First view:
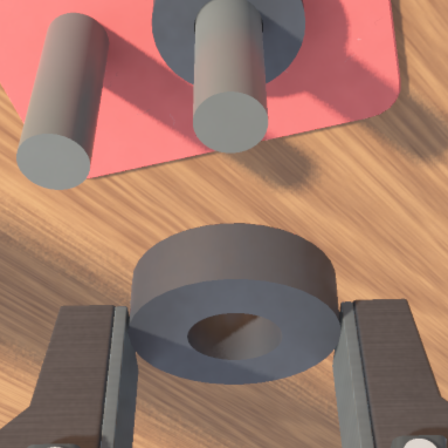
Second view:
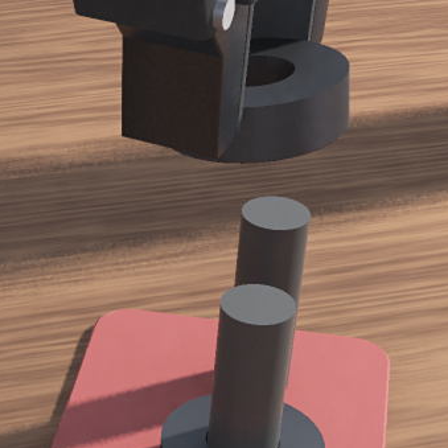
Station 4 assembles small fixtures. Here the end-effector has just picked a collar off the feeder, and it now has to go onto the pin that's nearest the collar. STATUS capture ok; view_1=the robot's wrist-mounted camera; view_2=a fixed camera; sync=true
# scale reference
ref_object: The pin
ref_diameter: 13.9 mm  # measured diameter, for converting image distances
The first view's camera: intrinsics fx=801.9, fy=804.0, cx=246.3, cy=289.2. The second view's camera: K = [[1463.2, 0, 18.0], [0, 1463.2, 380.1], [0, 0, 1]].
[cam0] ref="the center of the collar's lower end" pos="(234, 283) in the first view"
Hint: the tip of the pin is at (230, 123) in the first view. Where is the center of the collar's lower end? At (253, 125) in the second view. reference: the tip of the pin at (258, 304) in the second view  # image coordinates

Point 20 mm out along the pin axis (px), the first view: (232, 197)
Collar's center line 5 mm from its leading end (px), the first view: (234, 310)
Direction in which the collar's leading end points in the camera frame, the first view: [-0.01, -0.84, 0.54]
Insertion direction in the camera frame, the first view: [-0.03, -0.76, 0.65]
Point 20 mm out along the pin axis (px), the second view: (268, 209)
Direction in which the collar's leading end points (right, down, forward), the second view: [0.12, 0.84, 0.52]
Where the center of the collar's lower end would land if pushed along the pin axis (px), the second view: (235, 298)
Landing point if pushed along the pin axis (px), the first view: (231, 142)

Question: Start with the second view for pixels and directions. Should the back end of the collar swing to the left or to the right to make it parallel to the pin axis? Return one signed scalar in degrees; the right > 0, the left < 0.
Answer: 7

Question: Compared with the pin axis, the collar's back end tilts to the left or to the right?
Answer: Left

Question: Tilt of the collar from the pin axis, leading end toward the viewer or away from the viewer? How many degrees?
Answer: 3 degrees toward

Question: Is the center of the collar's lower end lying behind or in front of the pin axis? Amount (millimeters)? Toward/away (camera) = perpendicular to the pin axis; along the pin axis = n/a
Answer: 1.2 mm behind

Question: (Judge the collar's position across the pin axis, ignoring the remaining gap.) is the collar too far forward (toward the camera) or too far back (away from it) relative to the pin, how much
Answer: too far back, 1.2 mm

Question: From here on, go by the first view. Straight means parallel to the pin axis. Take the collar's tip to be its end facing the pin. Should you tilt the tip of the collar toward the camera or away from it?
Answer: away
